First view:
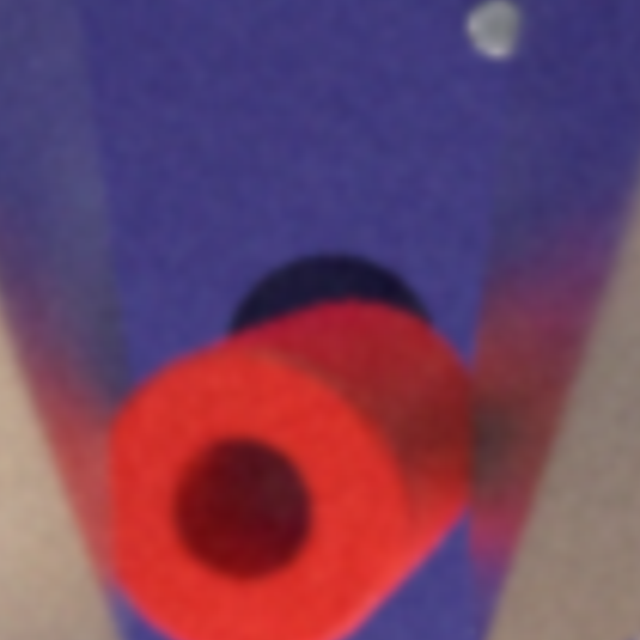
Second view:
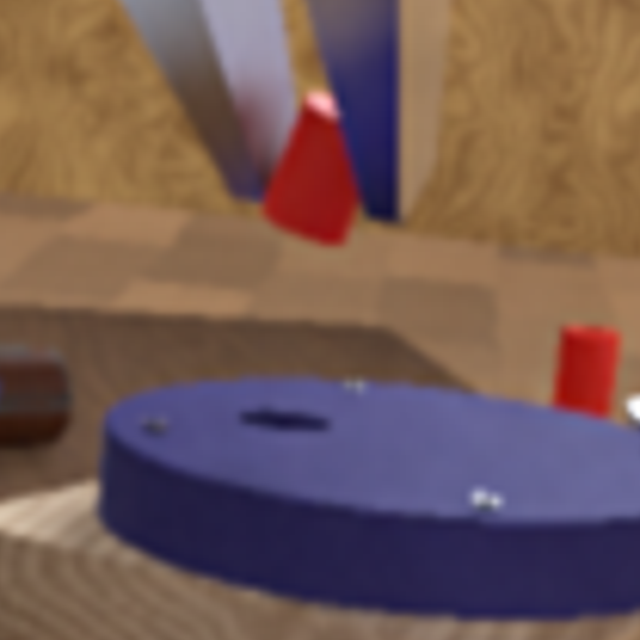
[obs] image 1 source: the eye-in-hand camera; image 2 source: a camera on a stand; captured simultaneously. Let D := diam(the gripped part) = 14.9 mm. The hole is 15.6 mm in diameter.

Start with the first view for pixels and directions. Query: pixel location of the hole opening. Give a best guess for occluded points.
[331, 358]
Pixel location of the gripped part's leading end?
[354, 434]
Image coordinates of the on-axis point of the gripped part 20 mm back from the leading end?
[242, 508]
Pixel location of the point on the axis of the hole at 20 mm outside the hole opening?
[340, 394]
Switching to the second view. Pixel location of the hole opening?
[285, 420]
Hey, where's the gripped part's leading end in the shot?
[302, 227]
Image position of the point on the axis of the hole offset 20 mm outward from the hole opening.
[296, 301]
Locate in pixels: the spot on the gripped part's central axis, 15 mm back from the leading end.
[335, 142]
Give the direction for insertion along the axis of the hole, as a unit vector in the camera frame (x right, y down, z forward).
[-0.10, 0.96, 0.25]
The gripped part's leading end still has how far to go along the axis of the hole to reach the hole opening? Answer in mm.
32.0 mm
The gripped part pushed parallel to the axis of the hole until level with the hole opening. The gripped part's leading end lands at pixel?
[284, 419]
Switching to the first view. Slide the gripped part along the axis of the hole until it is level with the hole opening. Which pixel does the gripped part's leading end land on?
[337, 366]
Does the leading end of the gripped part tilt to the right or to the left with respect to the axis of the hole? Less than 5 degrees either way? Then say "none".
right
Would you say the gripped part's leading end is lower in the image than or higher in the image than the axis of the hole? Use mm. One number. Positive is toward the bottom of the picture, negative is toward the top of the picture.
+0.6
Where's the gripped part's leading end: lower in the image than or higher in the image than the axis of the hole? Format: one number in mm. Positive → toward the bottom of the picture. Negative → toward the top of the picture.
+0.6
